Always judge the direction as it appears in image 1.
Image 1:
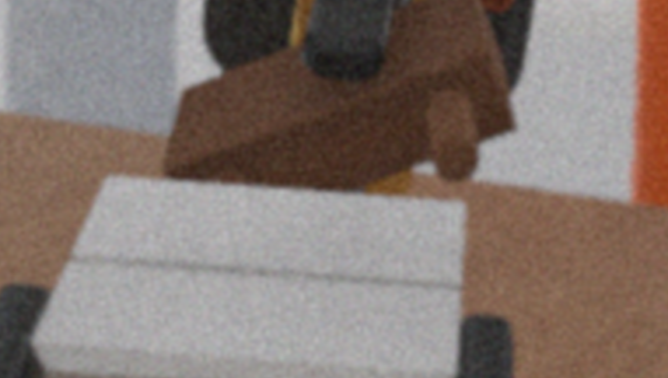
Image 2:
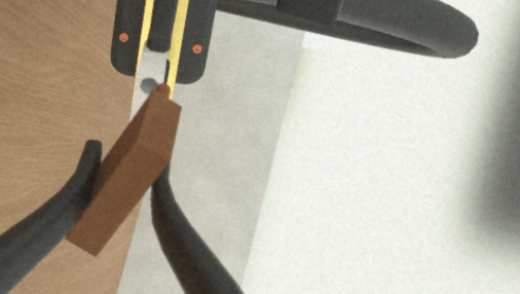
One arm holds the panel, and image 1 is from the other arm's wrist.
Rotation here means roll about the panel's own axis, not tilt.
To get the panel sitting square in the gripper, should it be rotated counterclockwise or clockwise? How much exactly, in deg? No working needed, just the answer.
clockwise, 28.8°
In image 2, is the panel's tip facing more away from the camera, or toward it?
away
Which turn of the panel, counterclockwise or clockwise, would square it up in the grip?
clockwise
